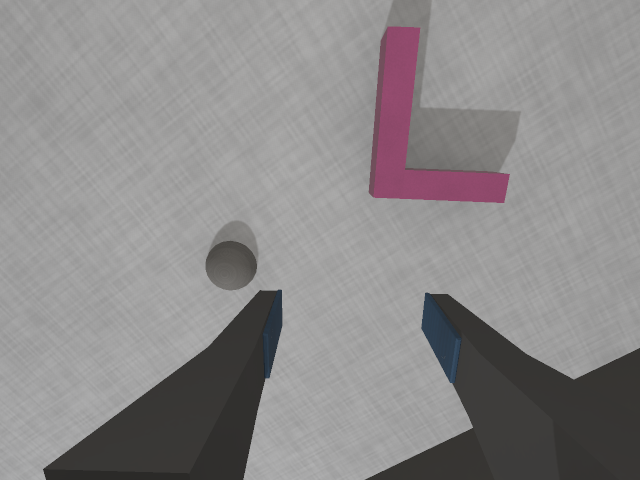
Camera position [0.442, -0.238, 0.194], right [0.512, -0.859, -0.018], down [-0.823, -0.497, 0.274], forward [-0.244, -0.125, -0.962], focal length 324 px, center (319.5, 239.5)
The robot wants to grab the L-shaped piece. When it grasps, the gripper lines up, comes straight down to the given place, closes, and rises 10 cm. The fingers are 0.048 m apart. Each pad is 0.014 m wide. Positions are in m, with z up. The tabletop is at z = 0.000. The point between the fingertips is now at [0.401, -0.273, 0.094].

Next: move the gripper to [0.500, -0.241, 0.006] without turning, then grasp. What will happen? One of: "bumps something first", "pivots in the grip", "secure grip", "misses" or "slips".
secure grip

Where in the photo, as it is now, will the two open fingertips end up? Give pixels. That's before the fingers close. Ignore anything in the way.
[341, 50] and [435, 51]

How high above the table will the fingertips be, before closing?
0.006 m

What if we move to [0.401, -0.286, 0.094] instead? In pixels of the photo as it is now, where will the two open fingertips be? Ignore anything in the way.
[315, 325] and [453, 328]

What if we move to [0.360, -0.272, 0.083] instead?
[233, 371] and [352, 374]

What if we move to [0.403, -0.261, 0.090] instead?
[255, 283] and [394, 286]

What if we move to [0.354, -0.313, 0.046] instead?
[315, 368] and [405, 370]
